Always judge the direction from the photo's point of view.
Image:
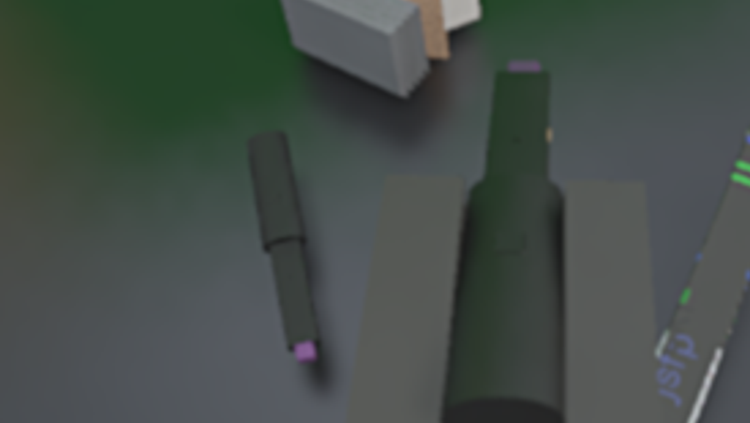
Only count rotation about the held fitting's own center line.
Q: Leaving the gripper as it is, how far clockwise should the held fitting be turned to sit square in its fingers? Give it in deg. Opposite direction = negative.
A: 2
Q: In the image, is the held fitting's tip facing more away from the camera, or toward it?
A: away
